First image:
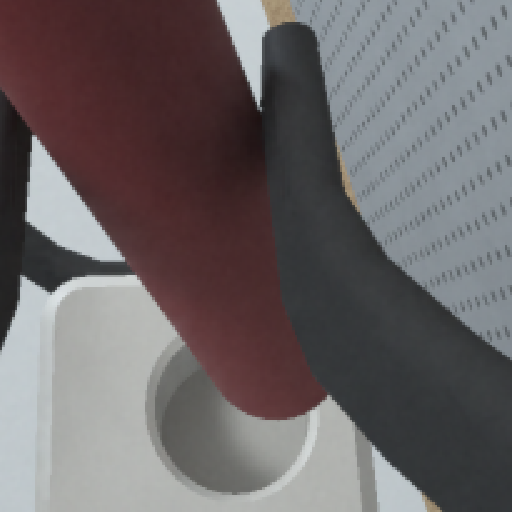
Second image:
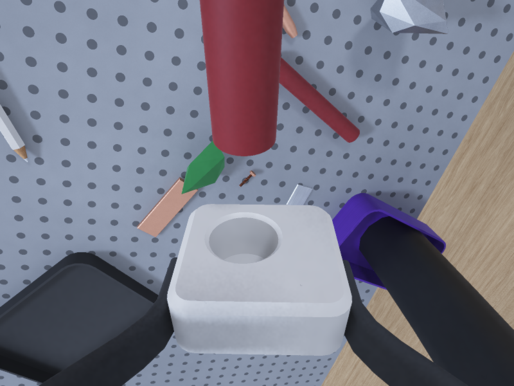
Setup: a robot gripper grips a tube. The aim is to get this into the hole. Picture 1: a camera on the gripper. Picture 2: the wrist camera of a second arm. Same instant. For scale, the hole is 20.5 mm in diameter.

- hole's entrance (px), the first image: (231, 406)
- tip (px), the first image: (274, 343)
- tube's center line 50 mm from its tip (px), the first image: (186, 181)
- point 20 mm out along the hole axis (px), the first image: (229, 362)
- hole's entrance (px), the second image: (243, 235)
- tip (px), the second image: (244, 136)
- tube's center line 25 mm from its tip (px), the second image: (242, 35)
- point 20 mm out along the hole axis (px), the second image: (242, 177)
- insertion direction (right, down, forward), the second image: [0.00, 0.82, 0.57]
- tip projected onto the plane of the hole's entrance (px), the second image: (245, 224)
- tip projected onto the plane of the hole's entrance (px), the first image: (271, 409)
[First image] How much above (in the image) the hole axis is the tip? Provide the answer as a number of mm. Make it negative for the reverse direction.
-0.5
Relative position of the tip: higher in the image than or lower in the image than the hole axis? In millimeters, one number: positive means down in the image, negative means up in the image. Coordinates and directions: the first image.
0.5
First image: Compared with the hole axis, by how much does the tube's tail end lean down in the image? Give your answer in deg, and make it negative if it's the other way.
0
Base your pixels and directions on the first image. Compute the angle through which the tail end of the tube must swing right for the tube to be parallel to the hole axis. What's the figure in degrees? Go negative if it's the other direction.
10
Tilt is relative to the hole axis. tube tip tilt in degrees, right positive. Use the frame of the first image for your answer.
10
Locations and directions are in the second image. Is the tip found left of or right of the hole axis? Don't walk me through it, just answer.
right
